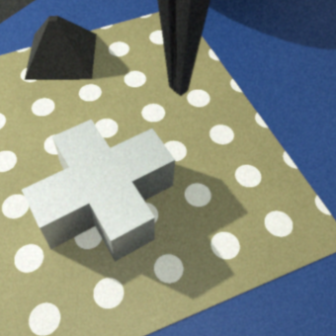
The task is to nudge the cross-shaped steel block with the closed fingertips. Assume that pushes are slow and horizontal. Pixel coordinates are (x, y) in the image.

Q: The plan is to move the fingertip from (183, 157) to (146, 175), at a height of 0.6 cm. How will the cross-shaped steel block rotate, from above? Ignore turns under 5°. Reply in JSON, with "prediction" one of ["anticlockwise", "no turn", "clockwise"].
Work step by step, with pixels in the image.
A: In the image, it goes mostly left.
The center of mass is at (102, 187). Projected to the push's height, it's at (104, 195).
The push's line passes through the center of mass.
Pushing left, through the center of mass, slides it with almost no turn.
Answer: {"prediction": "no turn"}
